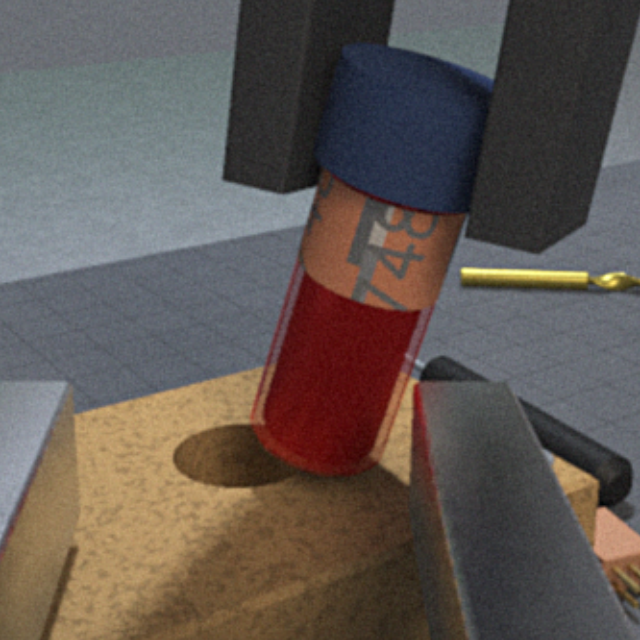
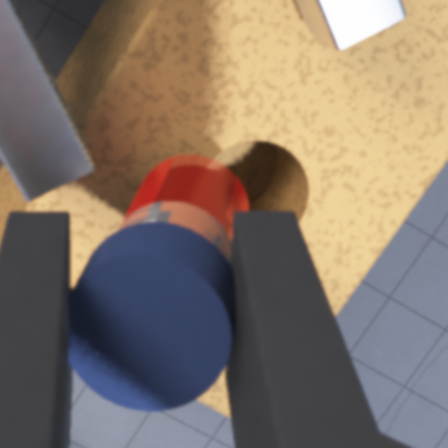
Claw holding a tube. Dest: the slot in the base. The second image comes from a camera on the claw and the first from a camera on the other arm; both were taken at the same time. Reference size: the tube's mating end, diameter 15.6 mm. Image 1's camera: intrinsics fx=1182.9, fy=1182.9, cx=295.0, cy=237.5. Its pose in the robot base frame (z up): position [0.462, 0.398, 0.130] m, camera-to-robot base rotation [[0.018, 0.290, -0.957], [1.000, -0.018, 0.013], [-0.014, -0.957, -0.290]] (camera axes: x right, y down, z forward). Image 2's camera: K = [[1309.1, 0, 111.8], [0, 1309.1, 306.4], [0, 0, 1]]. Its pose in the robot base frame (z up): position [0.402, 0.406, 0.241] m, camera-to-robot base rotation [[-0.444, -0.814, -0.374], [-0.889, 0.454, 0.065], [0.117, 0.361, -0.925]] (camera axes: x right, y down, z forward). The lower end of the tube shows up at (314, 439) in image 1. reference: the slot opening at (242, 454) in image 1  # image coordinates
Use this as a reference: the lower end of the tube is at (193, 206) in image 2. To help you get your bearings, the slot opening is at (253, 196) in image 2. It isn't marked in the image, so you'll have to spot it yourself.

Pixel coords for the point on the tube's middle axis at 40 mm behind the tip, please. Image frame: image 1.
(421, 109)
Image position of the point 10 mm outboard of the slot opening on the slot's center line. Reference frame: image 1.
(239, 375)
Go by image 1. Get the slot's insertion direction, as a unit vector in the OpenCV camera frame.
[0.01, 0.96, 0.29]
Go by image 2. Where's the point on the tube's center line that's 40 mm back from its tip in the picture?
(150, 321)
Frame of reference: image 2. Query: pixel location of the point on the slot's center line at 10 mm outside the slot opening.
(269, 217)
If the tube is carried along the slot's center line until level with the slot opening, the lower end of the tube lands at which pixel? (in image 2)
(188, 198)
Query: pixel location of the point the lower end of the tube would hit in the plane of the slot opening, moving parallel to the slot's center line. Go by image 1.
(314, 469)
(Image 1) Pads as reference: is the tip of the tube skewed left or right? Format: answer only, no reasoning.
Left
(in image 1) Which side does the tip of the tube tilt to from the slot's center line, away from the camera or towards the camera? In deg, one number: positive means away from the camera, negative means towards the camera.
6.0
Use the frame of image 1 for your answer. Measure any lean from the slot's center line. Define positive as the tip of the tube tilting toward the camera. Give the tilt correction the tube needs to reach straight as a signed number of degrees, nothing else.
6.0
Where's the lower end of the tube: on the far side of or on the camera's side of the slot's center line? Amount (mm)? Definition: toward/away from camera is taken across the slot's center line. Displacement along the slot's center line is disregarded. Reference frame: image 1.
Camera's side, 4 mm
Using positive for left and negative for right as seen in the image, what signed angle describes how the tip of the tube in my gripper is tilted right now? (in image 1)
15.8°
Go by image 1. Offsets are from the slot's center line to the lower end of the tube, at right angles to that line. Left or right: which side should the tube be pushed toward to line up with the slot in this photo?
left
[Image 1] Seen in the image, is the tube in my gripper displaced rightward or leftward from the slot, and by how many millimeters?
Rightward, 8 mm
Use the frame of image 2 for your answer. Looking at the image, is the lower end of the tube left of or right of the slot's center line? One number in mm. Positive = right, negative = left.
-9
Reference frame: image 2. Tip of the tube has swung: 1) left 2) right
2
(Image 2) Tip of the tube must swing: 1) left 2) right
1
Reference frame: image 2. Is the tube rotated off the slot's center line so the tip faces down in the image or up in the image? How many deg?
Up, 1.9°
